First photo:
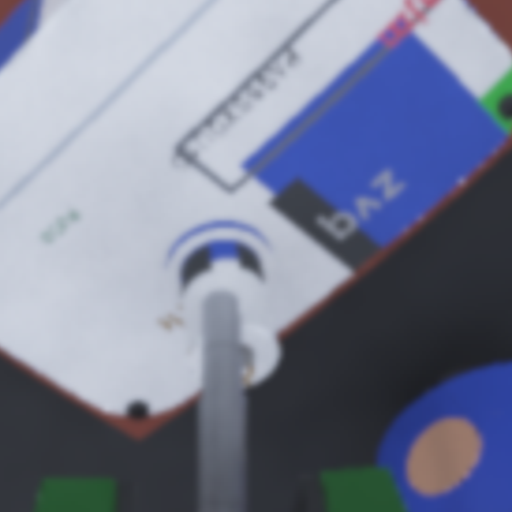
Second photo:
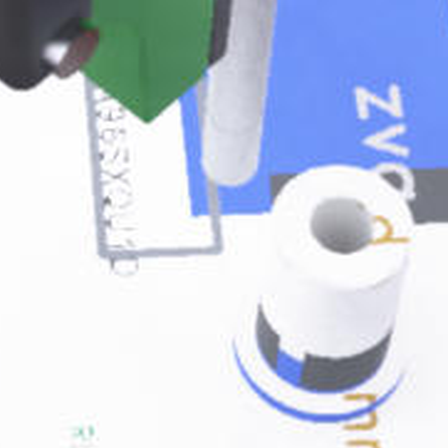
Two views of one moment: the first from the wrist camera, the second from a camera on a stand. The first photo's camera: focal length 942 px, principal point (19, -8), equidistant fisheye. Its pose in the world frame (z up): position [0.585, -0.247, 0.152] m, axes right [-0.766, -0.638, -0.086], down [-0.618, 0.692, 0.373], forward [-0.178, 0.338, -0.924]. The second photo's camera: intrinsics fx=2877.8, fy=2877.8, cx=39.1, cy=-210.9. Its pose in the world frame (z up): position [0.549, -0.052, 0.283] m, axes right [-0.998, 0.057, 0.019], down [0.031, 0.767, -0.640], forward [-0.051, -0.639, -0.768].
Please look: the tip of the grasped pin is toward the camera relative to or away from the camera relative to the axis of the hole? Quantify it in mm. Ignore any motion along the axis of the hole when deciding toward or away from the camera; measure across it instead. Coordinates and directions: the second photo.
Away, 4.0 mm

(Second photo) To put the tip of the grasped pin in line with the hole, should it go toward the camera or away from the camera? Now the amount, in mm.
Toward, 4.0 mm

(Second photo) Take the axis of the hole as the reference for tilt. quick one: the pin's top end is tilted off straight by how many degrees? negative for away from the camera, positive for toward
+4.1°

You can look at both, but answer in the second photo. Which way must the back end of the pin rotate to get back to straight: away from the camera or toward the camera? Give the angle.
Away from the camera, 4.1°
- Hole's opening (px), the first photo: (233, 359)
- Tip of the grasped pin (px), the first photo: (220, 304)
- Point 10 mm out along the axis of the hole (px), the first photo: (239, 410)
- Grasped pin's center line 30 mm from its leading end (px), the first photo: (223, 482)
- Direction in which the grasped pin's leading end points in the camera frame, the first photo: [0.15, -0.40, 0.90]
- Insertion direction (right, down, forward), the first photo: [0.09, -0.37, 0.92]
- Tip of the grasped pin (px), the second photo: (229, 161)
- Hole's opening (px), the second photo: (342, 224)
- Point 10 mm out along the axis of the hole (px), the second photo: (353, 165)
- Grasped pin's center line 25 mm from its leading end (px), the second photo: (244, 21)
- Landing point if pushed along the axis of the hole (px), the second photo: (229, 167)
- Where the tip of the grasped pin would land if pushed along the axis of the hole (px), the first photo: (219, 299)

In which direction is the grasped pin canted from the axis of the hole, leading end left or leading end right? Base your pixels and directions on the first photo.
Right

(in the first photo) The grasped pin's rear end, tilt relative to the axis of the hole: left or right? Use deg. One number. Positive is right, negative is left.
-4.0
